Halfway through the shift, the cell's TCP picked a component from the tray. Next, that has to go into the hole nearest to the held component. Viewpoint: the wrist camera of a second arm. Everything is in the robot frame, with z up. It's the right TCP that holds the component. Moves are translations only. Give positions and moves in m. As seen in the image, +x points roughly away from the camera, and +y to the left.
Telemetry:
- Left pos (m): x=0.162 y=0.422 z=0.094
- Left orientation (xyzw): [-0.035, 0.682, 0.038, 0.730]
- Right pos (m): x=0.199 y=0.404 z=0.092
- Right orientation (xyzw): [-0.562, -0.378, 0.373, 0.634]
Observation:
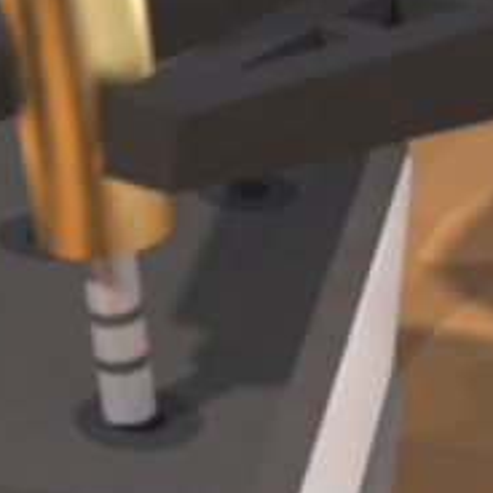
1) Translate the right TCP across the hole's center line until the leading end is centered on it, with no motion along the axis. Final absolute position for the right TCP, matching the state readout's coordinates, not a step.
x=0.200 y=0.404 z=0.092
